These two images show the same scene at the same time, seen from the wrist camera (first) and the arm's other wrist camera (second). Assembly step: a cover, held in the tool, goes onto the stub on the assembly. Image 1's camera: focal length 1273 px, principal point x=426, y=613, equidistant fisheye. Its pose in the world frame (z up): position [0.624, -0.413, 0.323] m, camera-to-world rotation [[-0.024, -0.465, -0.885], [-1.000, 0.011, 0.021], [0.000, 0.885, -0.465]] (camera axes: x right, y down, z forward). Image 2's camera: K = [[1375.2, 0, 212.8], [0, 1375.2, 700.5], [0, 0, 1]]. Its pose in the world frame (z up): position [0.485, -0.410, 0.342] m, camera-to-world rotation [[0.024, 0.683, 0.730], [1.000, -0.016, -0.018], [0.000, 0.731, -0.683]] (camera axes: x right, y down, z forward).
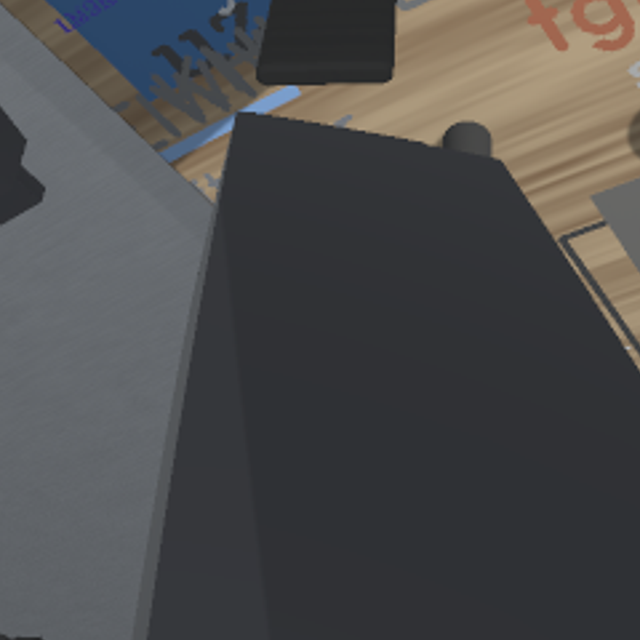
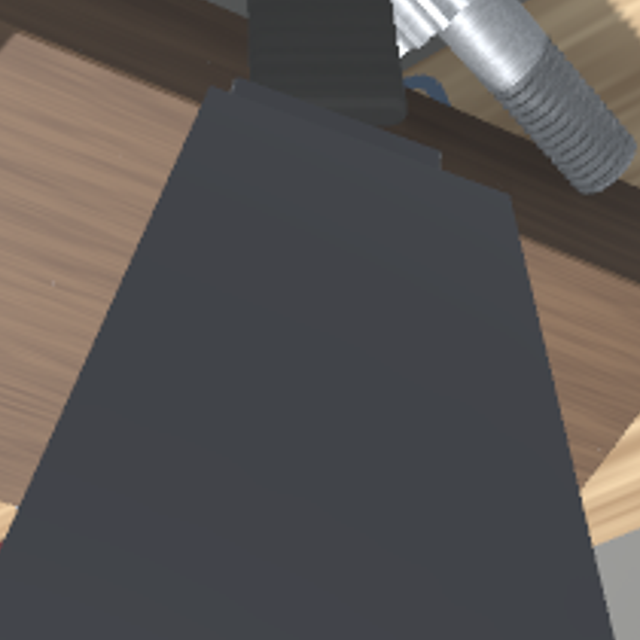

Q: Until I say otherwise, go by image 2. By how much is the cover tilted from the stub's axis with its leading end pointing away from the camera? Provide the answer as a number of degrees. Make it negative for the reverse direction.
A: -1

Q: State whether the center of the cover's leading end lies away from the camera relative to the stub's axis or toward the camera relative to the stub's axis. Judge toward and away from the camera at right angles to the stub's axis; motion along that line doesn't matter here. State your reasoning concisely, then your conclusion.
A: Image 2: leading end at x=326, y=146, stub at x=329, y=116
Image 1: leading end at x=329, y=154, stub at x=323, y=76
Let g be the gap along the axis, d the offset away from image 2's camera, and s the offset to the right in image 2
s ≈ -0.5 mm
In image 2 it looks 2.4 mm out along the axis: 0.53 g + 0.85 d = 2.4
In image 1 it looks 7.7 mm out along the axis: 0.51 g - 0.82 d + 0.25 s = 7.7
Solving: g = 9.9 mm, d = -3.4 mm
=> toward

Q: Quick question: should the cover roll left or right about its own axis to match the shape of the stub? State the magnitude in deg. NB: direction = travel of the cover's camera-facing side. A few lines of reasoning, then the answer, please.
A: Across its leading end, its midline runs from x=223, y=109 to x=426, y=182
Matched to the stub, that would run from x=218, y=138 to x=435, y=155
So it's rolled about 17° right
=> left, 17 degrees

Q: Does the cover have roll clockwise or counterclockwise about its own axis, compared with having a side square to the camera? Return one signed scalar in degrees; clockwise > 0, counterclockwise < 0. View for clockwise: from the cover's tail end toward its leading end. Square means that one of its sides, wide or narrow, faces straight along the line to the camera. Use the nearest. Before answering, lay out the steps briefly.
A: Across its leading end, its midline runs from x=223, y=109 to x=426, y=182
Square to the camera, that would run from x=218, y=132 to x=434, y=160
So it's rolled about 14° clockwise
=> 14

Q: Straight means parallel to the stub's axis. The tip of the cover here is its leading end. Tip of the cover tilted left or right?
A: Right

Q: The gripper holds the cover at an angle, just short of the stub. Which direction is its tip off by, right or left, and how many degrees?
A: Right, 8 degrees
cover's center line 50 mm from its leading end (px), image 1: x=381, y=527
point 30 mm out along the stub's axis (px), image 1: x=302, y=252
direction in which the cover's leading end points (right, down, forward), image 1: [-0.13, -0.79, 0.60]
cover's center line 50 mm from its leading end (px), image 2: x=261, y=611
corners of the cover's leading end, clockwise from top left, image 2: x=236, y=73, x=443, y=149, x=409, y=214, x=211, y=143
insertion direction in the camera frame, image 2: [0.00, -0.82, 0.58]
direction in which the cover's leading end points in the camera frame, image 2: [0.13, -0.83, 0.54]
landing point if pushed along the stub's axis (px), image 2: x=320, y=82
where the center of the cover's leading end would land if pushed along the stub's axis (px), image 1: x=334, y=102

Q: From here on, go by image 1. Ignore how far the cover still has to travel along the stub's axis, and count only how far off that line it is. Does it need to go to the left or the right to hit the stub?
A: left
